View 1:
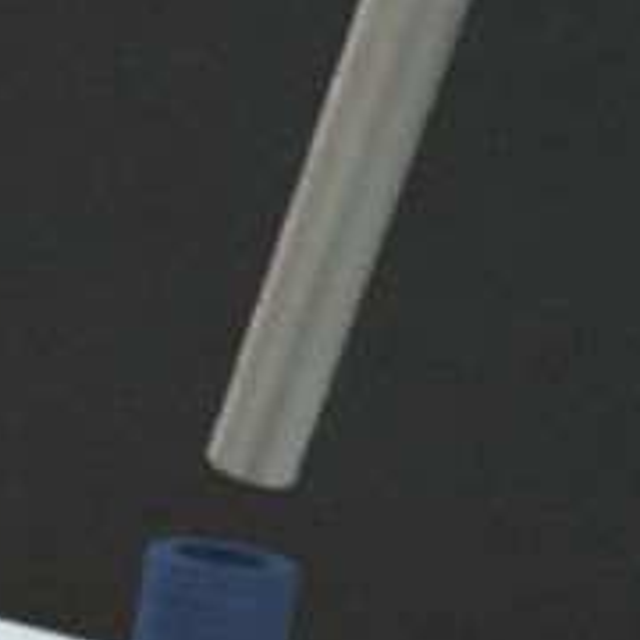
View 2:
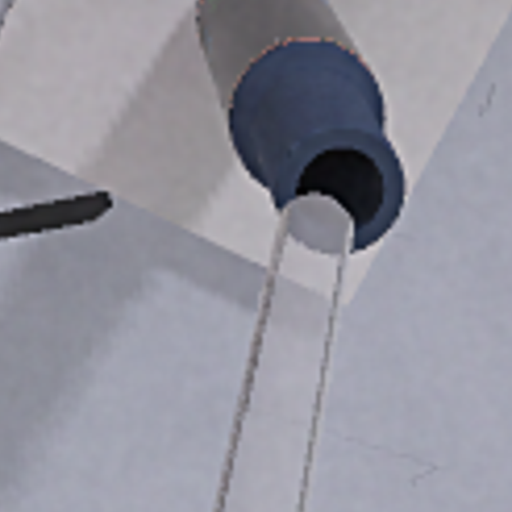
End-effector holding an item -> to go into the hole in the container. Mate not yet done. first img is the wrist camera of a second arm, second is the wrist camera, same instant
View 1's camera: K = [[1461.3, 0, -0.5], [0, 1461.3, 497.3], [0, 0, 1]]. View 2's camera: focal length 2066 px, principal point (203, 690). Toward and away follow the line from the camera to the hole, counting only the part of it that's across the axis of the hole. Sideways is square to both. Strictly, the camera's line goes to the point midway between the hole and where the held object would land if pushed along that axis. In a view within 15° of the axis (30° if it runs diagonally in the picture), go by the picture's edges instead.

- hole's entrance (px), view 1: (223, 556)
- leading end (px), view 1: (250, 467)
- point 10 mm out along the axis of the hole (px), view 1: (237, 468)
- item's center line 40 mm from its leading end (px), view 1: (381, 95)
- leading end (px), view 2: (315, 229)
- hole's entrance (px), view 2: (340, 191)
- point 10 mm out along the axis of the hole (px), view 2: (350, 213)
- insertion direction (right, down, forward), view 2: [-0.07, -0.48, 0.87]
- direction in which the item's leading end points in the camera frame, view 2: [0.13, -0.63, 0.77]
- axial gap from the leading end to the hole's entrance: 11.0 mm
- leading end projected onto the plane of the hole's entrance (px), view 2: (305, 204)
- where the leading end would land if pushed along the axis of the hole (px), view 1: (234, 566)
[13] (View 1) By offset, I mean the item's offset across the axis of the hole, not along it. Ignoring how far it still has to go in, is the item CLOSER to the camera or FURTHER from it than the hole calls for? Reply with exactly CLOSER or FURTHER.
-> CLOSER
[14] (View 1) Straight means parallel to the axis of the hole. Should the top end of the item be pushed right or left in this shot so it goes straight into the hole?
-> Left.
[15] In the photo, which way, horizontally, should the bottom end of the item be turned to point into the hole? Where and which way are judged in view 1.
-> Right
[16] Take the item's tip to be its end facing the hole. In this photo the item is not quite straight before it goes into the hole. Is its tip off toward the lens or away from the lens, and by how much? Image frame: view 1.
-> Away from the lens, 12°
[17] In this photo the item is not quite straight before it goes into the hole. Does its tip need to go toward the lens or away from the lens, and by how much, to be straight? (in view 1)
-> Toward the lens, 12°
